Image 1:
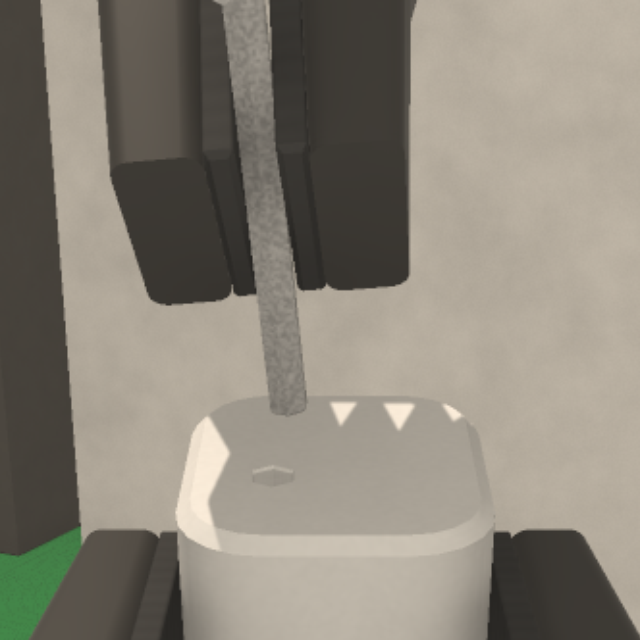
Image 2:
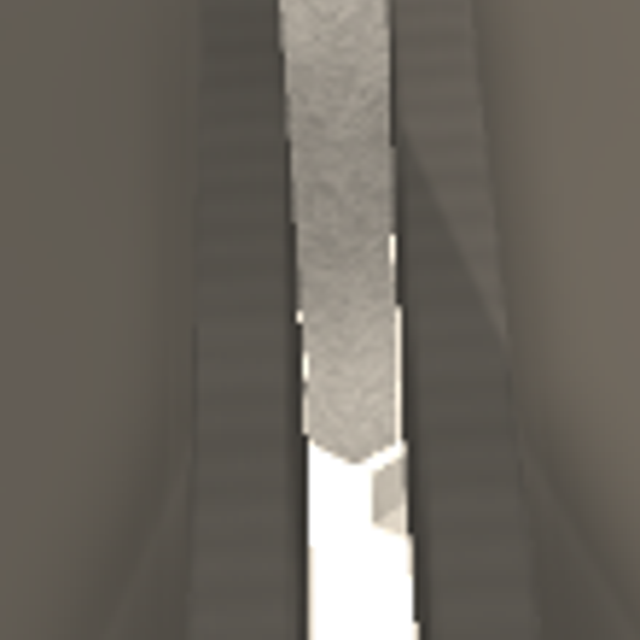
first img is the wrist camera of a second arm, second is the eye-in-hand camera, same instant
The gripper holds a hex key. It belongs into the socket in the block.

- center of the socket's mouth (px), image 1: [272, 475]
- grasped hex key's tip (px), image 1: [289, 408]
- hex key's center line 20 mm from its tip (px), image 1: [261, 164]
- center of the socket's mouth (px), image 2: [417, 492]
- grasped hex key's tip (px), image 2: [354, 422]
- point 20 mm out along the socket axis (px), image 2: [355, 228]
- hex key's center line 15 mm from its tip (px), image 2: [344, 215]
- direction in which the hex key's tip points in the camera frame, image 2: [0.02, 0.47, 0.88]
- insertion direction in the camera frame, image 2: [0.11, 0.47, 0.87]
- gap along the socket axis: 6.1 mm
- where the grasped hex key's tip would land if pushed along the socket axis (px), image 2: [372, 496]
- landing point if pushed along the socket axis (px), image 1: [290, 475]
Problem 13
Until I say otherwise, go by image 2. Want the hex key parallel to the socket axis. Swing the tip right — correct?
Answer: yes
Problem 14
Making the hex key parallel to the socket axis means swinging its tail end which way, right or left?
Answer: left
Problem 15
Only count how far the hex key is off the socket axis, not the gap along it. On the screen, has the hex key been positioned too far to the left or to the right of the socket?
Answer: It has been positioned too far to the left.
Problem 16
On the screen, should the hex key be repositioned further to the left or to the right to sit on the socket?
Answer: It should be repositioned further to the right.
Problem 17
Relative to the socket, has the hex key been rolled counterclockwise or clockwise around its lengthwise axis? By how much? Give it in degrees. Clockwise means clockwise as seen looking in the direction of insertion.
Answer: 1.9° clockwise
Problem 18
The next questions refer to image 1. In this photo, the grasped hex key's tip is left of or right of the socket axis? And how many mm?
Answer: 1.5 mm right
